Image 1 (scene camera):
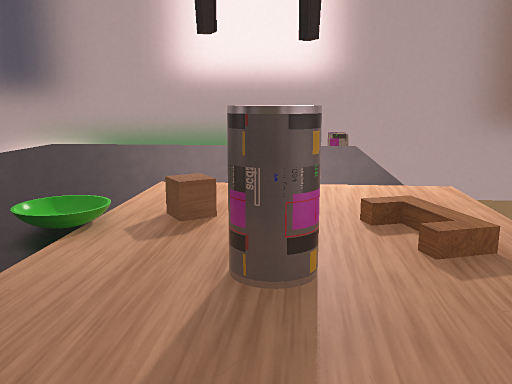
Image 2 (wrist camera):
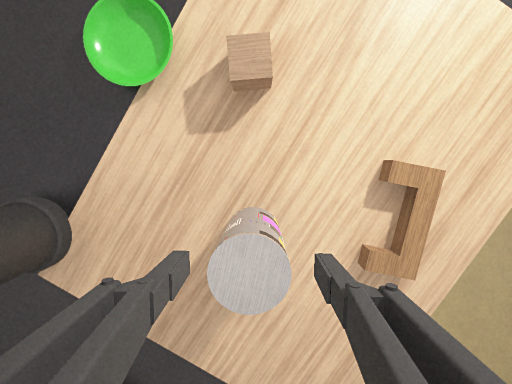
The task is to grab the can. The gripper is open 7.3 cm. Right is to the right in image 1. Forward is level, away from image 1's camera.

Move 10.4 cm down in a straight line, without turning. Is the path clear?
Yes.
